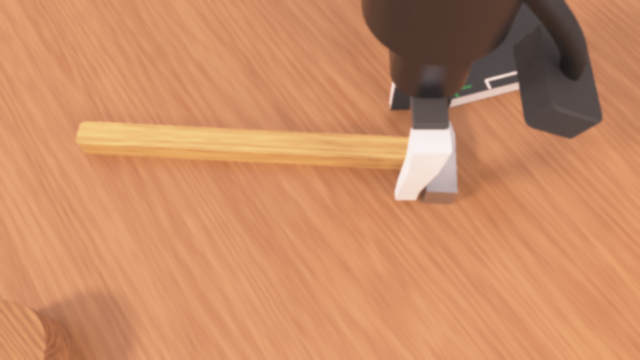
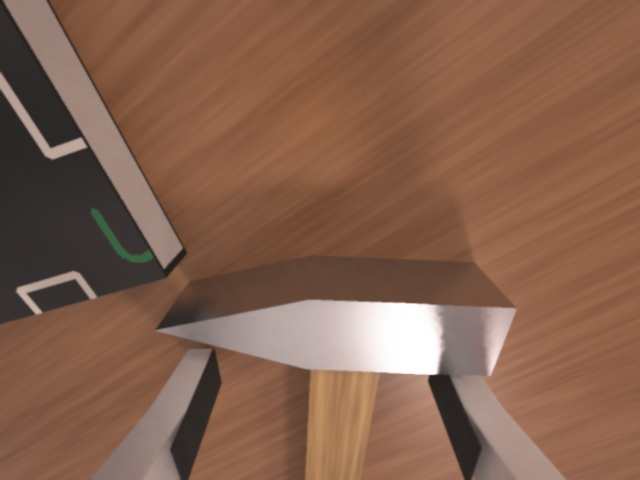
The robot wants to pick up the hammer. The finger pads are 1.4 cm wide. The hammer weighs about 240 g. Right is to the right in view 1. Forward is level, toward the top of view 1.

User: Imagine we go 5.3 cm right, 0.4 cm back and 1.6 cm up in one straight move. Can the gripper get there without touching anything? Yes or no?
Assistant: No
